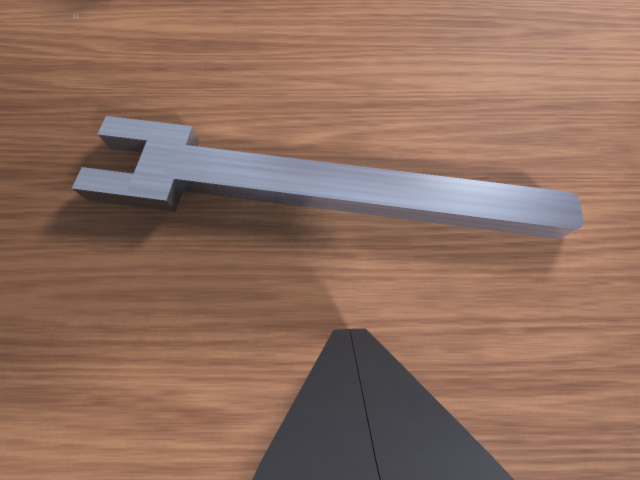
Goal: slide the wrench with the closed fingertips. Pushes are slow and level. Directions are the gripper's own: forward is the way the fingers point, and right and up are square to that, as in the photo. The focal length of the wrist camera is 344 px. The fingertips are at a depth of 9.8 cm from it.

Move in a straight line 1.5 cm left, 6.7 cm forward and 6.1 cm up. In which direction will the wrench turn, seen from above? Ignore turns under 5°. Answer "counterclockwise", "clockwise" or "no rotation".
counterclockwise

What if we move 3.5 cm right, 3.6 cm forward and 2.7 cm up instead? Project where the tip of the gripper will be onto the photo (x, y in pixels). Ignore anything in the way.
(439, 202)

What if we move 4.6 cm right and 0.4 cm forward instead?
(501, 322)

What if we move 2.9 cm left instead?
(247, 341)
